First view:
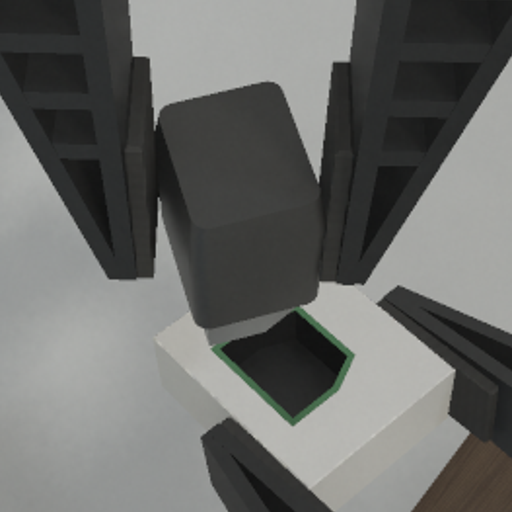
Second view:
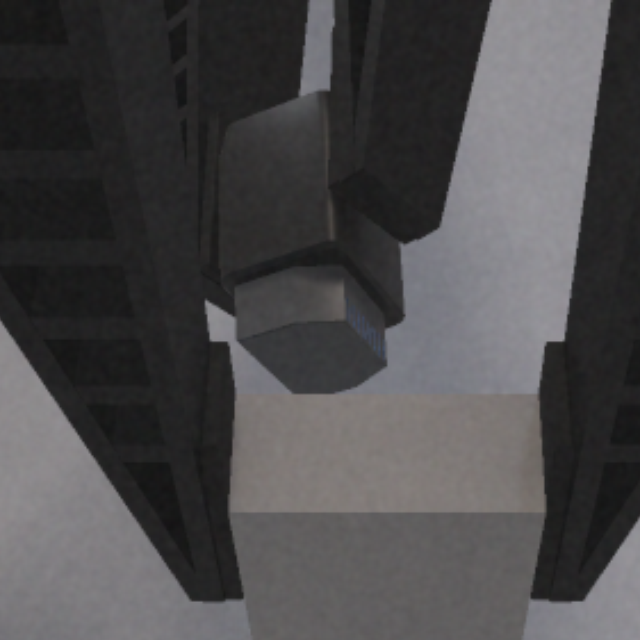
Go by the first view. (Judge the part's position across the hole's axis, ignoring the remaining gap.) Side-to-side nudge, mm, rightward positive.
7.3 mm

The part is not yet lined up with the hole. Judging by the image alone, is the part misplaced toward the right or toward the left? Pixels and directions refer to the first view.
Toward the left

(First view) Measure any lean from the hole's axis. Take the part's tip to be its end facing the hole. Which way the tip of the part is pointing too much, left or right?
It points too much to the left.

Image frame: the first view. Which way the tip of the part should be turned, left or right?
It should be turned to the right.

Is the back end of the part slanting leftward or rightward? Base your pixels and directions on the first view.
It slants rightward.

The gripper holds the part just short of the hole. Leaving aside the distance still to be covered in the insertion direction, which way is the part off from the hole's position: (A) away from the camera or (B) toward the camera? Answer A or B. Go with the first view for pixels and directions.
B

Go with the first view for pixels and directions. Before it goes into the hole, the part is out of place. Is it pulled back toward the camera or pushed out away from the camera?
Pulled back

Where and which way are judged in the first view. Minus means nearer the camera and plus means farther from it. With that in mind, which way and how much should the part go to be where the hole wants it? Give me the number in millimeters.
+2.1 mm

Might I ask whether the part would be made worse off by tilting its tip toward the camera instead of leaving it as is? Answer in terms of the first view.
No

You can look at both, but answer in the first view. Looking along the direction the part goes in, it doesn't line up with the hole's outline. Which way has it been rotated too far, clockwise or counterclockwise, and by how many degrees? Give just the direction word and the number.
clockwise 25

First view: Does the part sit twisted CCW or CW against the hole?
It sits twisted 25° CW.
